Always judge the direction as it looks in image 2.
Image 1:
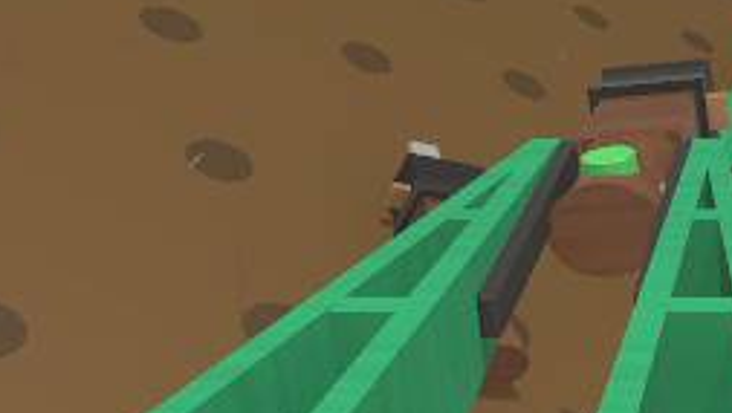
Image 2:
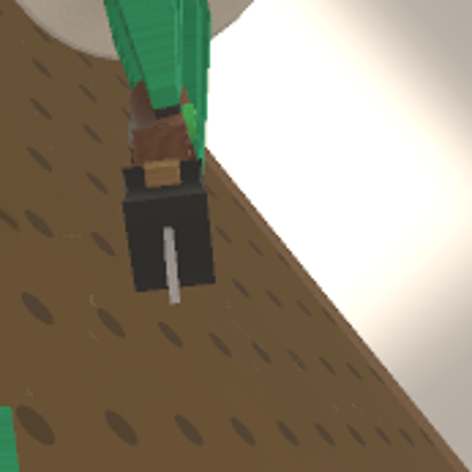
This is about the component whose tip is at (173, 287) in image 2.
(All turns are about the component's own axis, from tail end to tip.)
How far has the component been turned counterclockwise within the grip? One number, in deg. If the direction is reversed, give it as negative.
-6
